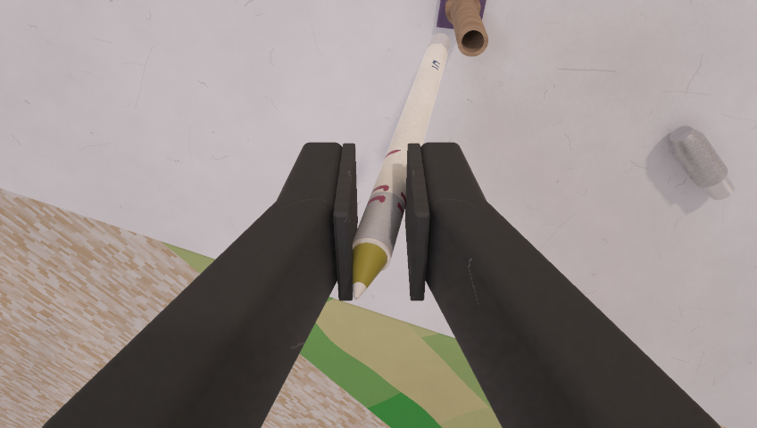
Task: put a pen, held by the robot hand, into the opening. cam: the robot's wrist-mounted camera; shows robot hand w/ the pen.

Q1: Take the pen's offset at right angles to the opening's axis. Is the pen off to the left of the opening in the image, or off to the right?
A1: It's off to the left.

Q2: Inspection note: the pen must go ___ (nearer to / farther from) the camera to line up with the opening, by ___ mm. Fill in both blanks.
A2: Farther from, 3.6 mm

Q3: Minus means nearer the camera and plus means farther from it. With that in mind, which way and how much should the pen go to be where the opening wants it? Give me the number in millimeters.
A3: +3.6 mm

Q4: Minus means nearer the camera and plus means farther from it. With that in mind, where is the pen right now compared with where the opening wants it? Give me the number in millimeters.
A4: -3.6 mm

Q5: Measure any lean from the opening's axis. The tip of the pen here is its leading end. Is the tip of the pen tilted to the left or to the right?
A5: The tip is tilted to the right.
